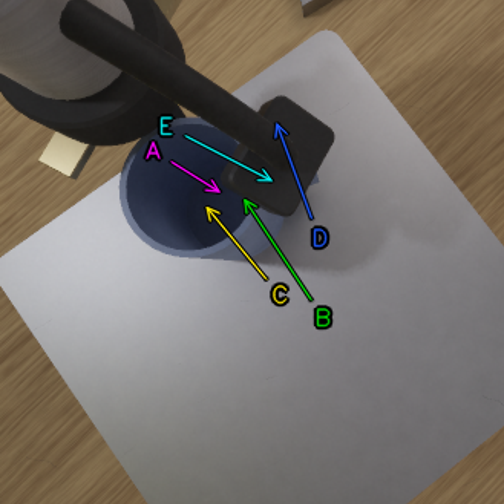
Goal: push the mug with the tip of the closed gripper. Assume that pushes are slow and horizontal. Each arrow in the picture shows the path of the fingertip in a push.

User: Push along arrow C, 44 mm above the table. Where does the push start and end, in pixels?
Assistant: From (266, 279) to (207, 207)

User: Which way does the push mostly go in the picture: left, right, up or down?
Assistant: up

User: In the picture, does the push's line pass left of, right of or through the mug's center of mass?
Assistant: Left of it

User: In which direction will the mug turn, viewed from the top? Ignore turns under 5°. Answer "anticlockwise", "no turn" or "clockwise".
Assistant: clockwise
